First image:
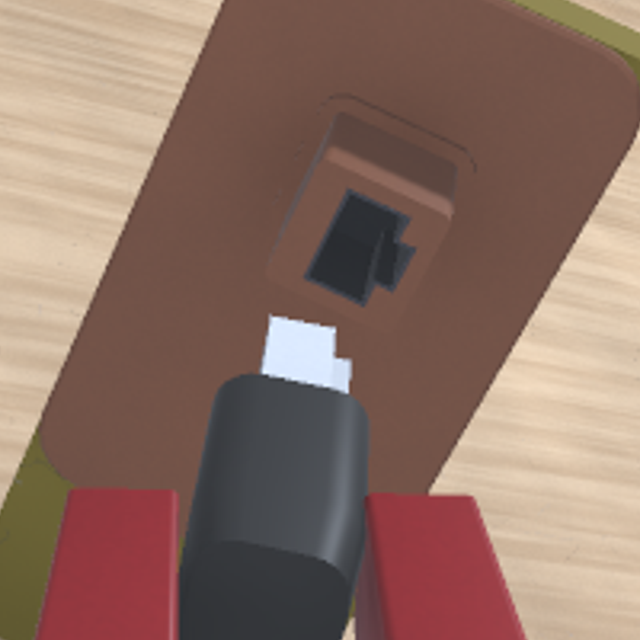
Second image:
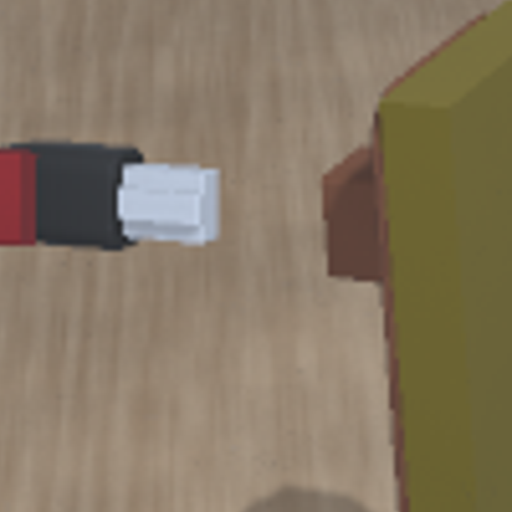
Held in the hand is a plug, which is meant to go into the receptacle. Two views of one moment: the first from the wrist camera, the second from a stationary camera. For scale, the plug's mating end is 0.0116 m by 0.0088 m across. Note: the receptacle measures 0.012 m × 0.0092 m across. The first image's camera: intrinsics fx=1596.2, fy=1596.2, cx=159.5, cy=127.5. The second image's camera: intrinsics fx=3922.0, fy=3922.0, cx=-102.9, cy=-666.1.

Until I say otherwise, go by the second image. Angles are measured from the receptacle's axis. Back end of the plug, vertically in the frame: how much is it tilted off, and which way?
2°, down

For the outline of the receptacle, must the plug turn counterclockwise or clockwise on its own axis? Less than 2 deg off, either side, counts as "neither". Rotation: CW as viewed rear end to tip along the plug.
Clockwise

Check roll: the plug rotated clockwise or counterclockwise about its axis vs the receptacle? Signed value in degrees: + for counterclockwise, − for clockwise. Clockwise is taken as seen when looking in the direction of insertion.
+13

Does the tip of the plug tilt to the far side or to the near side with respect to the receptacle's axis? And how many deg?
Far side, 5 deg

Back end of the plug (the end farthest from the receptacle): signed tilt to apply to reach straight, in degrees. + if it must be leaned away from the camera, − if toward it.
5°

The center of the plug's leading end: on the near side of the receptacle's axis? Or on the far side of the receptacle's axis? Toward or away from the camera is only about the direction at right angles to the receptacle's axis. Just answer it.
Far side

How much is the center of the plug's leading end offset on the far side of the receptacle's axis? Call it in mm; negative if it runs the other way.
+3.6
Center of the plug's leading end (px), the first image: (293, 369)
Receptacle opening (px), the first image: (356, 248)
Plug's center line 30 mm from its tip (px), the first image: (270, 552)
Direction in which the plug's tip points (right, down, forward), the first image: [0.14, -0.38, 0.91]
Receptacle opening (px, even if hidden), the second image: (345, 210)
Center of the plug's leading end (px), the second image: (211, 206)
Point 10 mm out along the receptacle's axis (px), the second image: (290, 204)
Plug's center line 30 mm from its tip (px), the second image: (49, 192)
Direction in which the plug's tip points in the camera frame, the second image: [0.90, -0.02, -0.44]
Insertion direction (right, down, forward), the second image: [0.85, -0.01, -0.52]
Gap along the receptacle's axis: 26.2 mm
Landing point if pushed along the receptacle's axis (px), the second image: (353, 223)
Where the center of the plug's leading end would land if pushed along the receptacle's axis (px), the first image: (325, 260)

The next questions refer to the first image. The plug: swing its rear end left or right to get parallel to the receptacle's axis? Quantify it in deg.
Left, 5 deg

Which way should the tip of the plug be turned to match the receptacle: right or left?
Right
